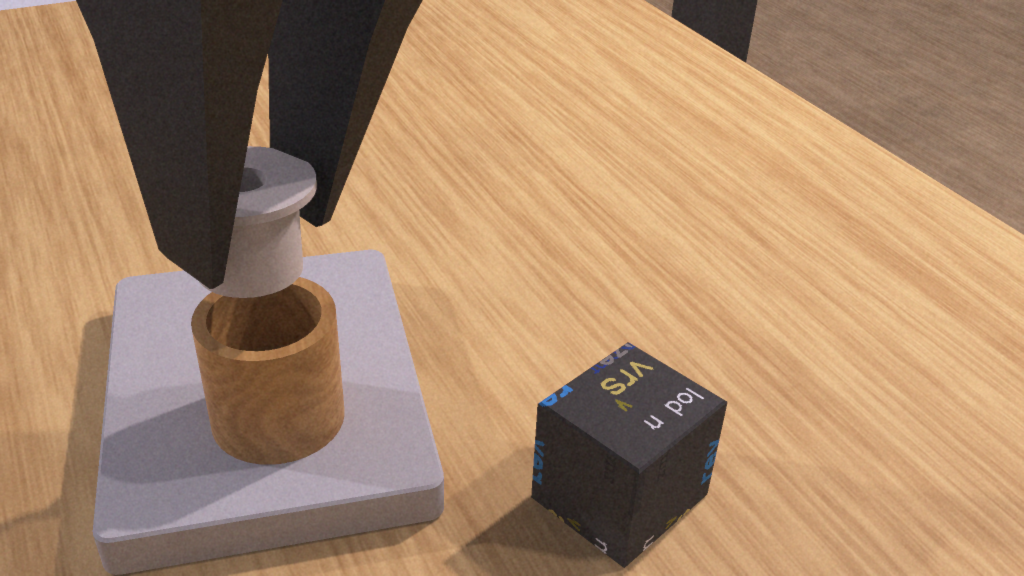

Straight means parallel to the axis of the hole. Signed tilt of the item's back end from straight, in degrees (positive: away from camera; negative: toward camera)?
+2°
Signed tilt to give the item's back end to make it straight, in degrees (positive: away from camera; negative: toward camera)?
-2°
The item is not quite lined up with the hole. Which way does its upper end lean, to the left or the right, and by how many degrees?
To the right, 2°
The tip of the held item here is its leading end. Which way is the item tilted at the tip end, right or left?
Left
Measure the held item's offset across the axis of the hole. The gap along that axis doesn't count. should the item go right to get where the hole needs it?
yes
